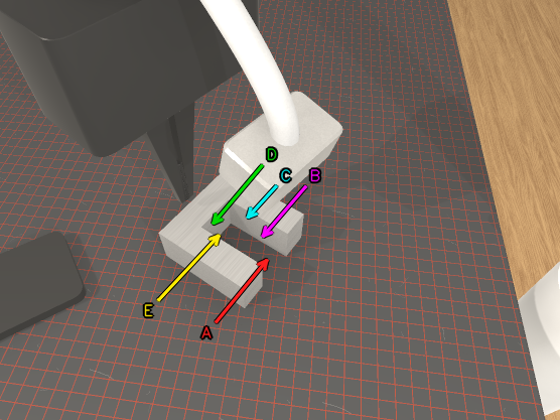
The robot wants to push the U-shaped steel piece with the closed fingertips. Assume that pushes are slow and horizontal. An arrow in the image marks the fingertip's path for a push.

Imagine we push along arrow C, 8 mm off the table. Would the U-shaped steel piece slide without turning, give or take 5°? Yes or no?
Yes
